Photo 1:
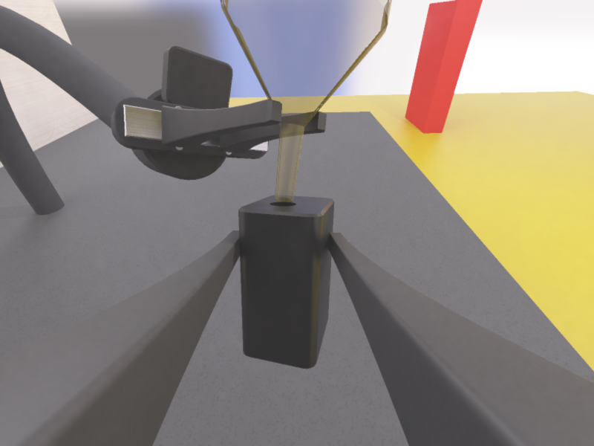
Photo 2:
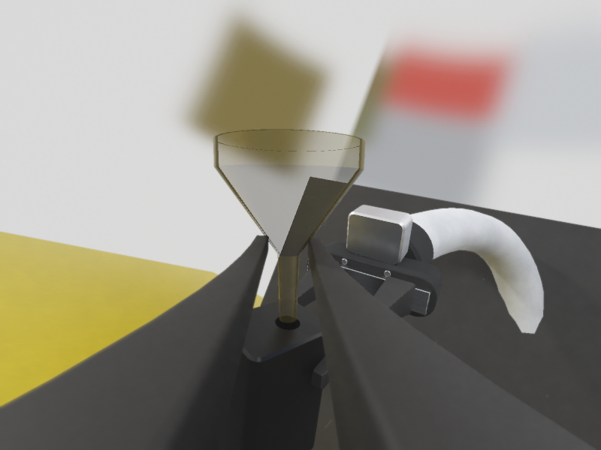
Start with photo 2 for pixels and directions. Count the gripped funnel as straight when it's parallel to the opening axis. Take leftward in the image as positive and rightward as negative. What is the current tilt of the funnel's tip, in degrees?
-6°

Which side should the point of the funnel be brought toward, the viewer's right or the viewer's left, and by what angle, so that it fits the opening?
The viewer's left, 6°

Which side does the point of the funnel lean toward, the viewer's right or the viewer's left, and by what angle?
The viewer's right, 6°

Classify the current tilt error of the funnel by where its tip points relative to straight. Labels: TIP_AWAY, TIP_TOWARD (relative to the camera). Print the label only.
TIP_TOWARD

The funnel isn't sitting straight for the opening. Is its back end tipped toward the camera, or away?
Away
